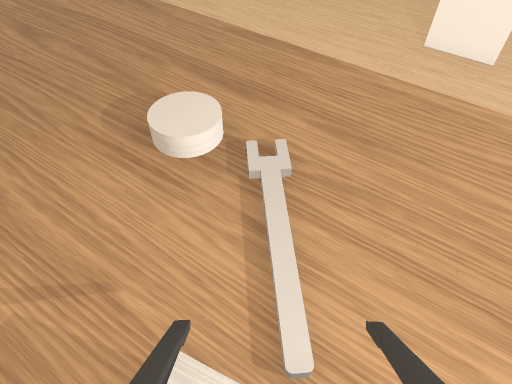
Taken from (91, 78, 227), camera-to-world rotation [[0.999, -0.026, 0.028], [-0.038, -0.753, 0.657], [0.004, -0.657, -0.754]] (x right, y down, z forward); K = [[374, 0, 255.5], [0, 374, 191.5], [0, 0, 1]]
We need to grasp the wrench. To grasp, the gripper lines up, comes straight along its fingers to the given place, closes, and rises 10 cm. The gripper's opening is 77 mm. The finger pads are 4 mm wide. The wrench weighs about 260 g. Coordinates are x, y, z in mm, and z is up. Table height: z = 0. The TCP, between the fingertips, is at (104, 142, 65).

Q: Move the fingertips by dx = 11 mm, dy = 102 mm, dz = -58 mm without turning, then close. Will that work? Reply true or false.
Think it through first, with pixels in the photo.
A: Open fingertips: (225, 217) and (330, 218)
Their height above the table: 7 mm
Way in: clear.
The fingers overlap it by 5 mm from their tips.
Width at the pads: 15 mm
Once gripped, the pads press on it about 5° from head-on.
Weight: about 260 g
Center of mass: (277, 222)
The pads can hold that.
Answer: true

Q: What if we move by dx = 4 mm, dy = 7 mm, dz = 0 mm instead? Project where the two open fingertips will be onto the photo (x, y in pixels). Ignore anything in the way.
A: (200, 308) and (371, 309)
